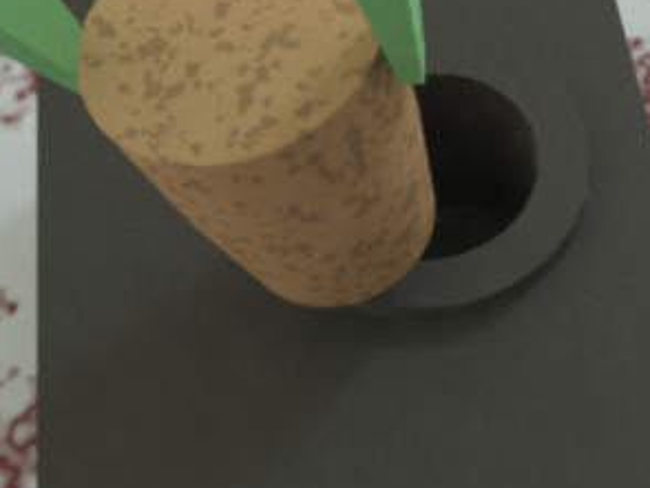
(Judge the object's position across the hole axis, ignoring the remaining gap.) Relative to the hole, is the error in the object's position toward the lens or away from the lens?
Toward the lens

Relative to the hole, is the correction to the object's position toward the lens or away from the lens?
Away from the lens

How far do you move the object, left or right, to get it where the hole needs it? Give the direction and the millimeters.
12.8 mm right

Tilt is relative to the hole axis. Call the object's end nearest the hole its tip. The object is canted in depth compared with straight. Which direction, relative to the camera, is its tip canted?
Toward the camera

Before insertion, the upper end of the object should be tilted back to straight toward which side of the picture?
Right

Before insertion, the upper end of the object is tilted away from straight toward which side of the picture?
Left
